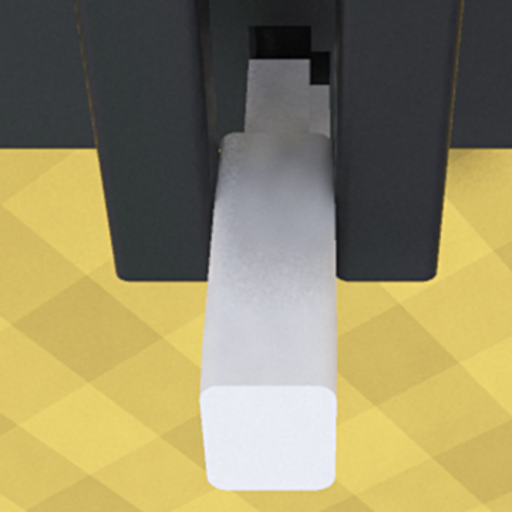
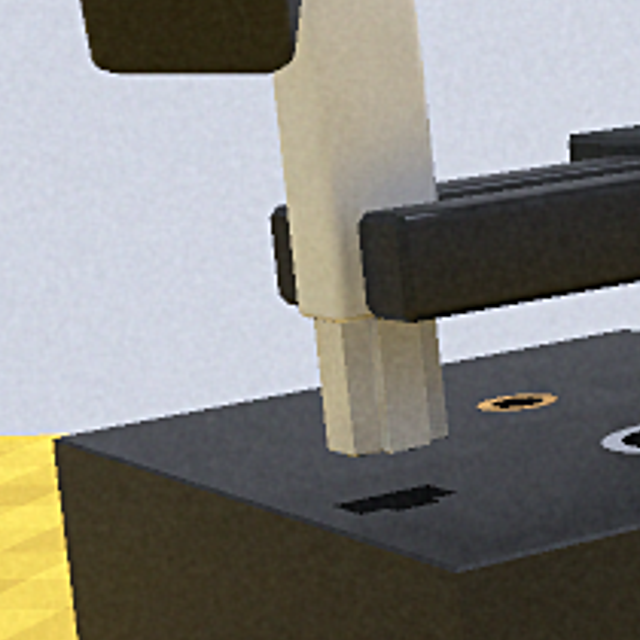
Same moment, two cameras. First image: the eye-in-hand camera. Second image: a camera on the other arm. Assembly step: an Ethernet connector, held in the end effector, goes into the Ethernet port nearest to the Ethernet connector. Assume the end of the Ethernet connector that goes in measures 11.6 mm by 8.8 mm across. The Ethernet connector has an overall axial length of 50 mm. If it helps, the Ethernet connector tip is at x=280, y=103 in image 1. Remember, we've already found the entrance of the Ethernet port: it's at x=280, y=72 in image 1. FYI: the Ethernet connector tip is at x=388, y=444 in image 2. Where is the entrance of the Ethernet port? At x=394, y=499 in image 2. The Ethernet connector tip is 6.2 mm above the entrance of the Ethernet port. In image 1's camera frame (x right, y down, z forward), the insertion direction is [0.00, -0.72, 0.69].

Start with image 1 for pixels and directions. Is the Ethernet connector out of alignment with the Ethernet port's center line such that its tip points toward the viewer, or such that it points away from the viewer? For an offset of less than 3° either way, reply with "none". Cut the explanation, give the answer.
none

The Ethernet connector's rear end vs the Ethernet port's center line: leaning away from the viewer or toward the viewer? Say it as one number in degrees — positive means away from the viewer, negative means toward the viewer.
0

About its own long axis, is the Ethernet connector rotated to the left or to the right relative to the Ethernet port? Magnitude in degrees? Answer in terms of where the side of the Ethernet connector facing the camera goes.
0°
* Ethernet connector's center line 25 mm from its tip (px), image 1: x=275, y=246
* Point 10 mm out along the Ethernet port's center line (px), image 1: x=279, y=122
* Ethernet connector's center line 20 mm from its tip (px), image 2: x=369, y=265
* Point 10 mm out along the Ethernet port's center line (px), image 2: x=385, y=410
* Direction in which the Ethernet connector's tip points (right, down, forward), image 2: [0.10, 0.99, 0.12]
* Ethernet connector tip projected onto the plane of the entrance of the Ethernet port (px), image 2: x=394, y=499
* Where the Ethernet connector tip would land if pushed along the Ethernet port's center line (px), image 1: x=281, y=72
